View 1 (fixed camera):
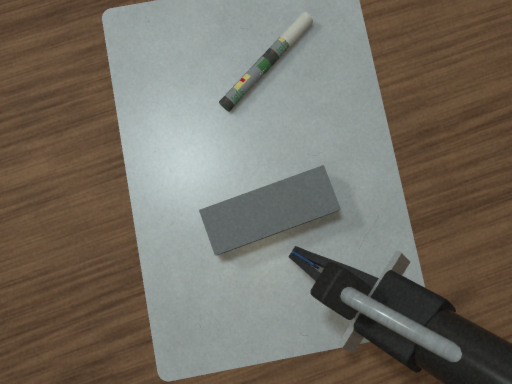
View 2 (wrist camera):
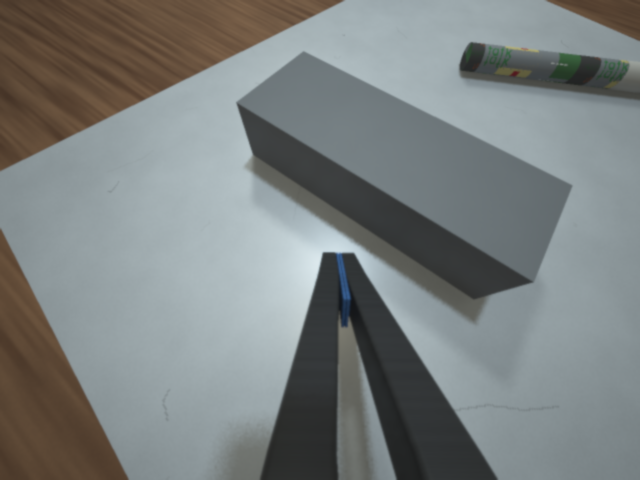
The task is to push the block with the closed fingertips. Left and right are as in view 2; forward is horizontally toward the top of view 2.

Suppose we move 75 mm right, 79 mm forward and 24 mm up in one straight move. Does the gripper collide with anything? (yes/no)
yes

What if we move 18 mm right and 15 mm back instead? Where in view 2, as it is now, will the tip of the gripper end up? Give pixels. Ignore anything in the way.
[381, 297]

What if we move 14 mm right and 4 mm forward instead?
[368, 256]
